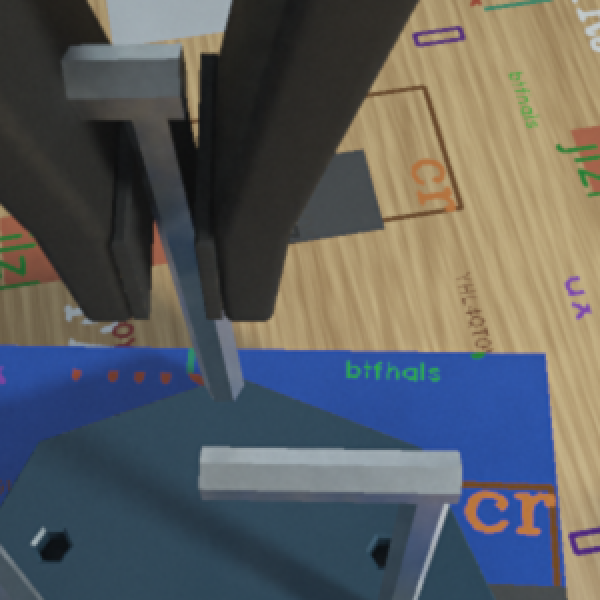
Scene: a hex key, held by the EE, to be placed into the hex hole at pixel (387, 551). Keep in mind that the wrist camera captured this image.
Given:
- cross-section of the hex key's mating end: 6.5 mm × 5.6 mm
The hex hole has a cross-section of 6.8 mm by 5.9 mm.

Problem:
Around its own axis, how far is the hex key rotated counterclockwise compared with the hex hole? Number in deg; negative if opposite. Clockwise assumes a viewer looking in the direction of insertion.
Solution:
1

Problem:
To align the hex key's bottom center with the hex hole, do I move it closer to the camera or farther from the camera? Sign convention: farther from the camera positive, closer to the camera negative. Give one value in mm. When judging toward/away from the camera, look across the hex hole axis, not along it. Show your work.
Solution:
Bottom at [224, 386], hex hole at [387, 551]
Gap along the axis ≈ 38.1 mm
Pushed straight in, it lands at [238, 477]
Its miss has a component of 71.4 px farther from the camera
Scale that way ≈ 4.79 px/mm
Offset = 71.4 / 4.79 = 14.9 mm
So: -14.9

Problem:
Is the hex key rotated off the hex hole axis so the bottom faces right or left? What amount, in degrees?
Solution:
right, 1°

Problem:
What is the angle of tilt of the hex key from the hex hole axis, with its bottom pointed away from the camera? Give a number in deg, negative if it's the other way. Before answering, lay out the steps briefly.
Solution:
If it were straight, the hex key would be seen about 29° from end-on
It's seen about 21° from end-on
Its tail end leans 29 - 21 = 8° closer to the camera, so its bottom points farther from the camera
So: 8
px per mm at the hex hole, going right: 5.2
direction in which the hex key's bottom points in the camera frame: [0.03, 0.28, 0.96]
